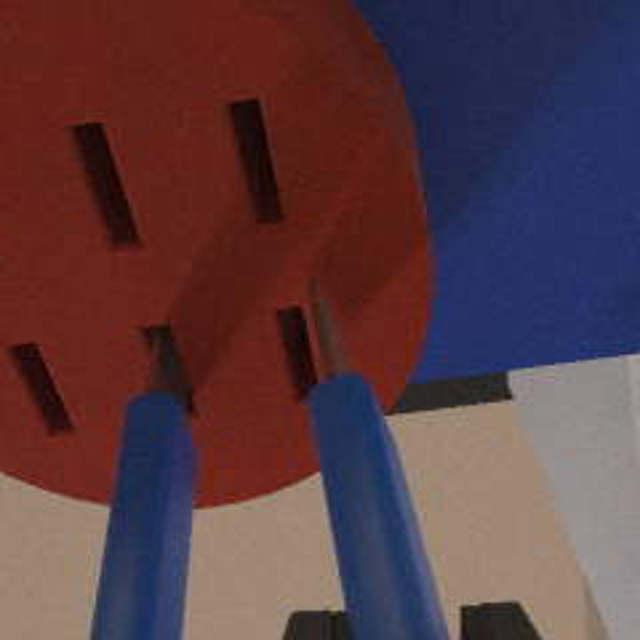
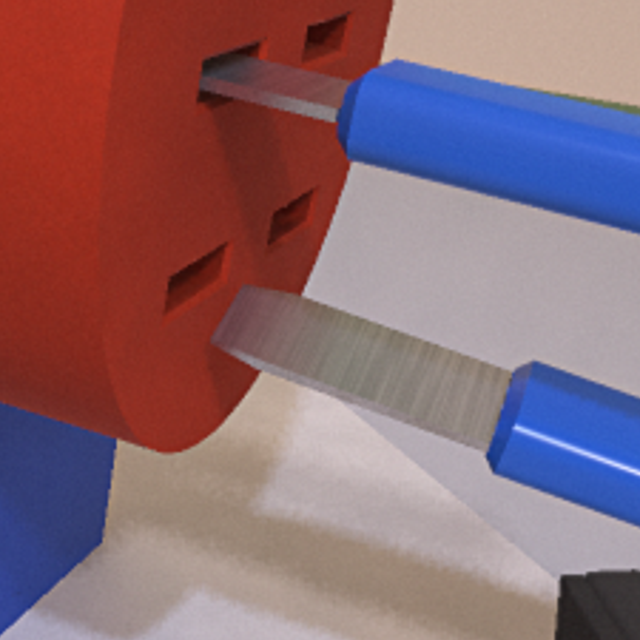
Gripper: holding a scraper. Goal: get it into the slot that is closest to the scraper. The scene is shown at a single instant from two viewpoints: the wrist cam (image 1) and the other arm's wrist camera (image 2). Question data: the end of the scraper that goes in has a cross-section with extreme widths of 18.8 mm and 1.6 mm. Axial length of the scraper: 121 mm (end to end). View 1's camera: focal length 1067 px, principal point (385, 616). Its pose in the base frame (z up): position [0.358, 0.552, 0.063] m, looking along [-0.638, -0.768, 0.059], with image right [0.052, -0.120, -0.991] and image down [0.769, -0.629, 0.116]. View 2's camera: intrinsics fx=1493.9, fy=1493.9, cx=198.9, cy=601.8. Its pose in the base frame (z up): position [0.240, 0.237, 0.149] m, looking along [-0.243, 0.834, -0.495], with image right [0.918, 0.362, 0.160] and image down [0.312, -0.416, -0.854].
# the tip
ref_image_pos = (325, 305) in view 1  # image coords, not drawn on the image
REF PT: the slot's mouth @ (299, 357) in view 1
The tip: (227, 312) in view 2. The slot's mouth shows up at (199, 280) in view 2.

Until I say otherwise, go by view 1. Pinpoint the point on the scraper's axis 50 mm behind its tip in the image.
(359, 450)
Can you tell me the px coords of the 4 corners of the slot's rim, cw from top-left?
(275, 312), (302, 308), (321, 399), (297, 402)
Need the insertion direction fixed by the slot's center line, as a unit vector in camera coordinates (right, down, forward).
[-0.05, -0.77, 0.64]
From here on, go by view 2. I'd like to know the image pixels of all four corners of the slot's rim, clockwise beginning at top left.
(170, 281), (231, 243), (225, 279), (164, 321)
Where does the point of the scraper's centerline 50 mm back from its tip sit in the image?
(561, 433)
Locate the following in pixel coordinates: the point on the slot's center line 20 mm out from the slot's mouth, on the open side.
(340, 320)
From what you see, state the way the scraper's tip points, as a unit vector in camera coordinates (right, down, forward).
[-0.93, -0.35, 0.09]
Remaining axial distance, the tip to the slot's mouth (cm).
0.09 cm
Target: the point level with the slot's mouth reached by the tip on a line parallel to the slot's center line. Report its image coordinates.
(221, 310)
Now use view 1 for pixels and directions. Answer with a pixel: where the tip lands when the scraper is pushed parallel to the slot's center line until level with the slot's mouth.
(325, 303)
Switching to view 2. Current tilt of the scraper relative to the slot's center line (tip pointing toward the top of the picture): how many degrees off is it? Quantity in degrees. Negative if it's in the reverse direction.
+3.8
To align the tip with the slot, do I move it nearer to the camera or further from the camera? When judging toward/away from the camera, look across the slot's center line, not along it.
Nearer
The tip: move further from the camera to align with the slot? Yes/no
No
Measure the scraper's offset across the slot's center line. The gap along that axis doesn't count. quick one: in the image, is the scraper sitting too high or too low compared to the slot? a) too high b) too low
b
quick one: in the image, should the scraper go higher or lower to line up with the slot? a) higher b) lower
a
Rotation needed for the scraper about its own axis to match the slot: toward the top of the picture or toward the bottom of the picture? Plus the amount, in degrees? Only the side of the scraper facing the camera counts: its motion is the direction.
Up, 13.1°
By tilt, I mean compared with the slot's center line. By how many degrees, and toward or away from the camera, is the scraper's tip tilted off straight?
8.4 degrees, toward the camera.
